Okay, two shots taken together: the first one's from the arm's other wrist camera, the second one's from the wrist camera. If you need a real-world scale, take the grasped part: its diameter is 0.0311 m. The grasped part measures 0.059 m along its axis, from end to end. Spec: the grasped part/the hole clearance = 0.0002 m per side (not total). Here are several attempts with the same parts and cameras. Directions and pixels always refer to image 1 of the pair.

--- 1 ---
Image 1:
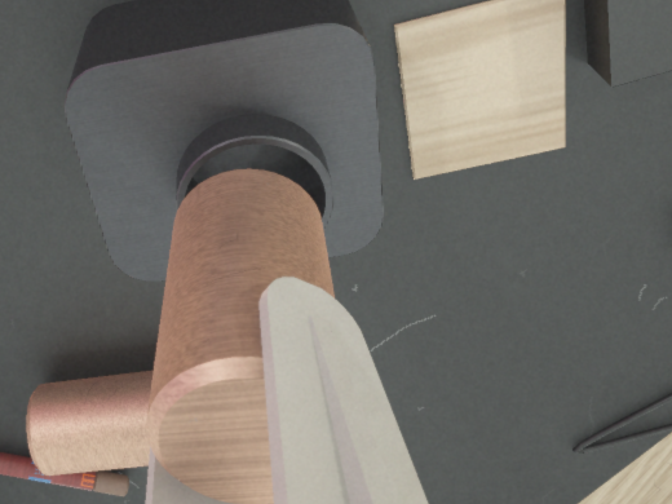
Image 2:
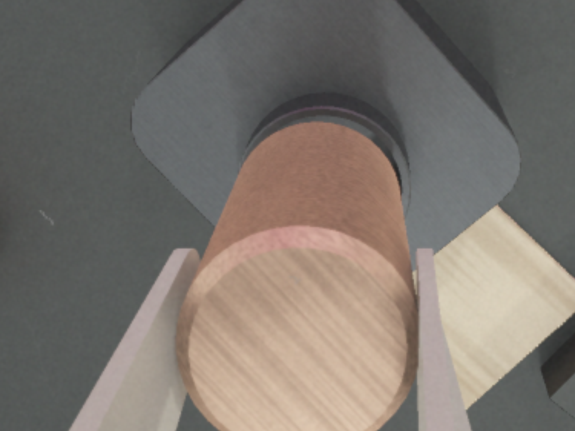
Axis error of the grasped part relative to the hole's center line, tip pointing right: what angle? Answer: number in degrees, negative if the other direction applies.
+3

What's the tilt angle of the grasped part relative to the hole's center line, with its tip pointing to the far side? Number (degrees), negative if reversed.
+4

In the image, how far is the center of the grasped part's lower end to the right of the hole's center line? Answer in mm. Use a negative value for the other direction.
-2.1

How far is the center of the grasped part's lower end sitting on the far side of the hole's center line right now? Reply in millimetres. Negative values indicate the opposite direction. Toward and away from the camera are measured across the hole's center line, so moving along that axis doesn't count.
-0.9
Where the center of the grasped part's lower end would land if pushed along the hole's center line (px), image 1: (244, 202)
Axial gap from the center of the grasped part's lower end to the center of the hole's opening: 9.8 mm

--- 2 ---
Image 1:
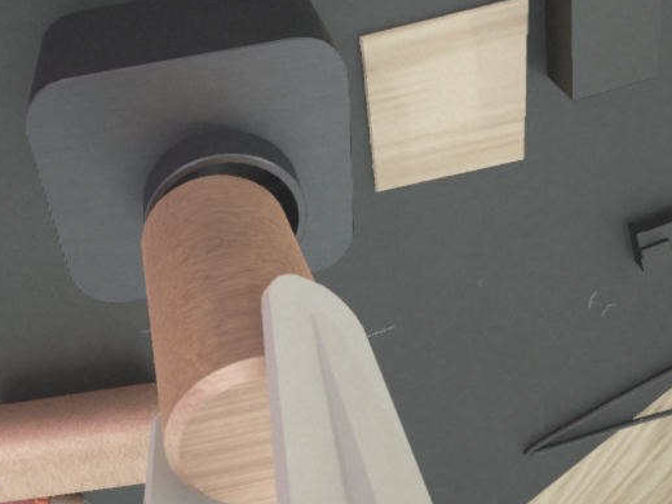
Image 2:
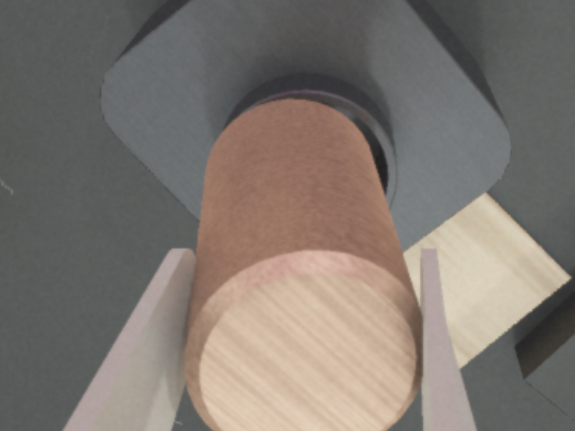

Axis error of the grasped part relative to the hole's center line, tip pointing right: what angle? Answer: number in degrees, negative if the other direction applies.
-3

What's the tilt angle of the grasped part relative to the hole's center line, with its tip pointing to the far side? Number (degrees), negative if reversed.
+4

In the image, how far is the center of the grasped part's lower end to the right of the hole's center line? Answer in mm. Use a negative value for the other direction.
-2.9

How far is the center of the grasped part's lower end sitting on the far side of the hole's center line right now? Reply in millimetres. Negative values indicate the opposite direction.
+1.1
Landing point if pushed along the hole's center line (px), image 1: (212, 231)
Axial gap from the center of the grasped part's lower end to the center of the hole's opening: 1.5 mm

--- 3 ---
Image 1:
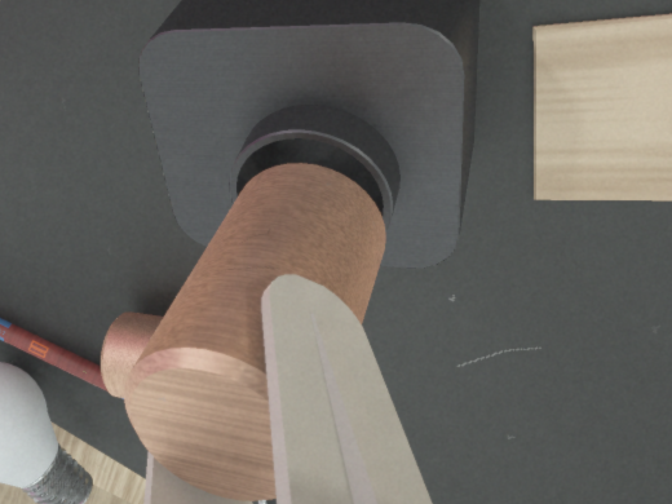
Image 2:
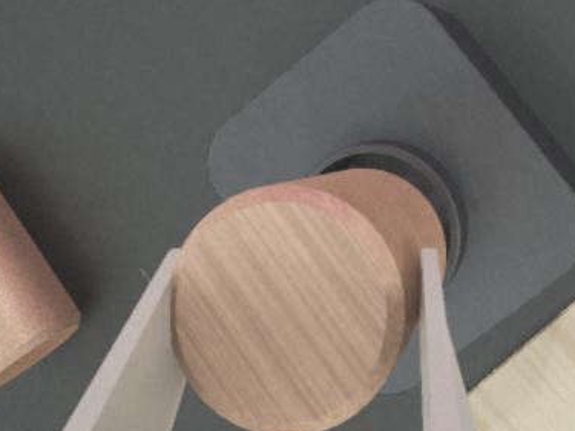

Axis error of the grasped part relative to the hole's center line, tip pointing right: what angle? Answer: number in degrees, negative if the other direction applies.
+2

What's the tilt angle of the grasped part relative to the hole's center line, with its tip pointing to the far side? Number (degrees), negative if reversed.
+6

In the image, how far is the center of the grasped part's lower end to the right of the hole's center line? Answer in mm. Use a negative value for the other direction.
+2.2

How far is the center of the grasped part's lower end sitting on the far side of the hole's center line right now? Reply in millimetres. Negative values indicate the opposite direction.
+0.1
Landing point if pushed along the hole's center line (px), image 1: (317, 204)
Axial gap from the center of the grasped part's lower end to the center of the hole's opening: 6.9 mm
